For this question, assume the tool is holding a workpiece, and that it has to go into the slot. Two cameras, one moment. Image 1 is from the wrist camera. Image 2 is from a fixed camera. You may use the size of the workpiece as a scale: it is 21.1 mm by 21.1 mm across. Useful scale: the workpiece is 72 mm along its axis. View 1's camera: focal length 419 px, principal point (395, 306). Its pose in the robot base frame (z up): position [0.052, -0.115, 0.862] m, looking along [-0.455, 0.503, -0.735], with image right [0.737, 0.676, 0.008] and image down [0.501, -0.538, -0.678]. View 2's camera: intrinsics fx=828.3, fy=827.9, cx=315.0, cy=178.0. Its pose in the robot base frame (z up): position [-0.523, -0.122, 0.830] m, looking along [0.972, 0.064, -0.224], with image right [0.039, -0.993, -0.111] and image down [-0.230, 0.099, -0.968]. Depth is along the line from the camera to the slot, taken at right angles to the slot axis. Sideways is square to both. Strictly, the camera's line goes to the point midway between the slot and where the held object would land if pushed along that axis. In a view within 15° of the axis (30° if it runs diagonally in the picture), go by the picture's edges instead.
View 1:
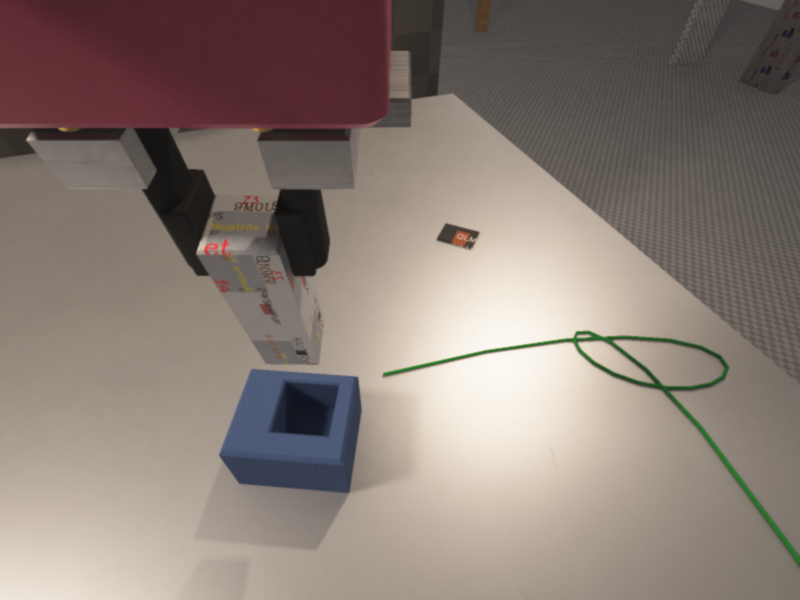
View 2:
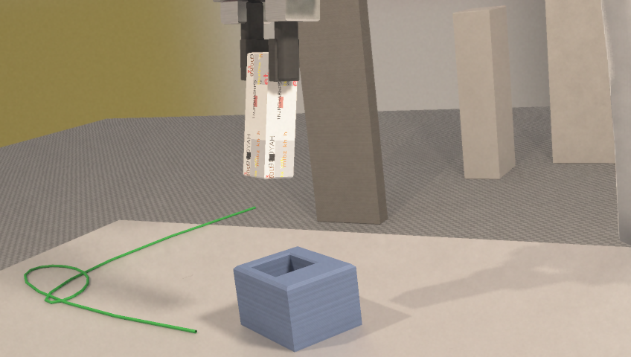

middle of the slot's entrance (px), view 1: (306, 406)
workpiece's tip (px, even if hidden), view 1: (296, 341)
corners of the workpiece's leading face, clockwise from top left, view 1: (276, 320), (322, 321), (317, 363), (269, 363)
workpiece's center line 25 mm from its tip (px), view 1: (283, 310)
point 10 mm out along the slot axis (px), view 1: (303, 396)
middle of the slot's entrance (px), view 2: (283, 264)
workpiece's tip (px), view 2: (268, 176)
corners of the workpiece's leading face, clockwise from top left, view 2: (245, 175), (271, 174), (291, 177), (264, 178)
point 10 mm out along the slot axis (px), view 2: (281, 248)
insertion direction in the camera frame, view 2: [0.11, 0.97, 0.22]
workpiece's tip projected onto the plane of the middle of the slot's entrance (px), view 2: (279, 262)
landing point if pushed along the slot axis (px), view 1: (314, 407)
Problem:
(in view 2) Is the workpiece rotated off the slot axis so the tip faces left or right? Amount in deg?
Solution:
9 degrees left
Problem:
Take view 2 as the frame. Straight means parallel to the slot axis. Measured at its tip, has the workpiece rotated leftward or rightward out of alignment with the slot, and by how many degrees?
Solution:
Leftward, 9°
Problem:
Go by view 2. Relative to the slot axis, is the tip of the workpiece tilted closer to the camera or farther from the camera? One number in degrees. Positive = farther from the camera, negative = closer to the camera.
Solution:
-7
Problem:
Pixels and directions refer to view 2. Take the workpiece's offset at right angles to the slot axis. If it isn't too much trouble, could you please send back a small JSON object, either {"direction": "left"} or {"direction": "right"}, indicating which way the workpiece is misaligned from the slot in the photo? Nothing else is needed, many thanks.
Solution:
{"direction": "left"}
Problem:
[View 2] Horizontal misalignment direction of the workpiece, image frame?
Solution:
left
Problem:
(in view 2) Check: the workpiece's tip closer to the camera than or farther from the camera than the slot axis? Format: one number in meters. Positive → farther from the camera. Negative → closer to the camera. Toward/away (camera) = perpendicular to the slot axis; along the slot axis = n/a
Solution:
0.003
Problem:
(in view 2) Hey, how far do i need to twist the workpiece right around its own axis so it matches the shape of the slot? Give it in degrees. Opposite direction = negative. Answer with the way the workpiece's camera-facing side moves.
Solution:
-4
